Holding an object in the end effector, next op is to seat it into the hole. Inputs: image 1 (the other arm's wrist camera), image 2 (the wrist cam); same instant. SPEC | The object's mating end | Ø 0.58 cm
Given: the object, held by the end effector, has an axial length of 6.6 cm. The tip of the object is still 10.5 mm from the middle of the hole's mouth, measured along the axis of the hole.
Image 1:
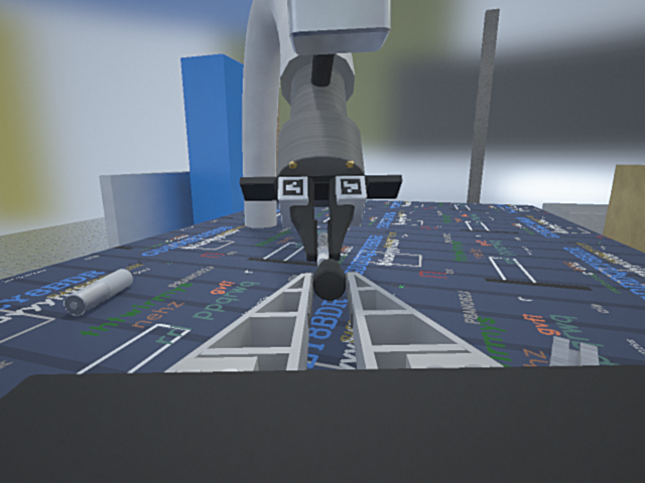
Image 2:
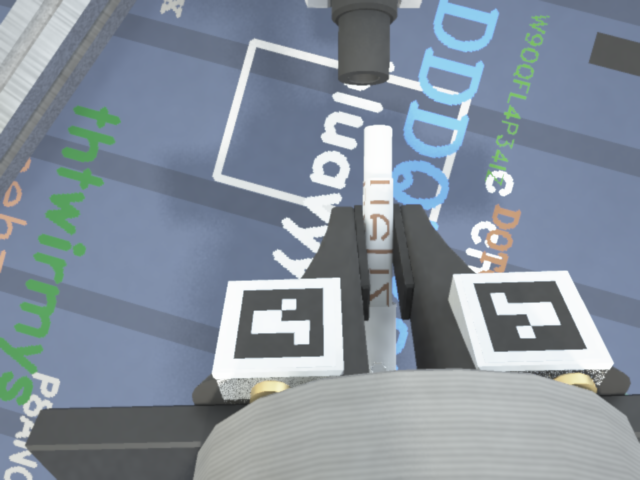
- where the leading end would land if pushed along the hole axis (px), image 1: x=322, y=269
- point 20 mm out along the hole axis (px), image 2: x=362, y=173
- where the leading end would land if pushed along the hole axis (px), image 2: x=378, y=78
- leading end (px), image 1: x=323, y=263
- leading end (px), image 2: x=378, y=128
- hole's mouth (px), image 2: x=363, y=78
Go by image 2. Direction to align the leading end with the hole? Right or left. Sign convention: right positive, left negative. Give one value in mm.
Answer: -3.1
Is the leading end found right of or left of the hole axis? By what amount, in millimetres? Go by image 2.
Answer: right, 3.1 mm
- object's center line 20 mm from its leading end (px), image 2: x=377, y=222
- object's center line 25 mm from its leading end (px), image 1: x=323, y=251
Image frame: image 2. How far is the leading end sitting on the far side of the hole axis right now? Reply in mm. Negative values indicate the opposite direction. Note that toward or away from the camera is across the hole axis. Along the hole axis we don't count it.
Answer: 0.0
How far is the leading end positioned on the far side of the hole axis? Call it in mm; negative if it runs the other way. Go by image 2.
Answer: 0.0
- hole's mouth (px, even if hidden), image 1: x=329, y=269
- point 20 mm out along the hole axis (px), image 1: x=328, y=259
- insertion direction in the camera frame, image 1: [-0.02, 0.20, -0.98]
